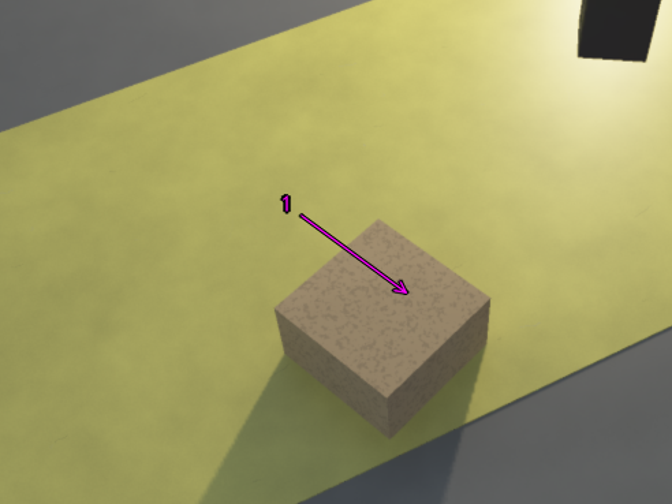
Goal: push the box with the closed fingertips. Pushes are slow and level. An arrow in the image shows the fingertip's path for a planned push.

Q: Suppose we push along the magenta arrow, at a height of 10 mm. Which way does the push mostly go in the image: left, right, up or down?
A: right

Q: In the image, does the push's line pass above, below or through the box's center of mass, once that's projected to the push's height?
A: Above it

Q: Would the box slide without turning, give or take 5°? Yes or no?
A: No
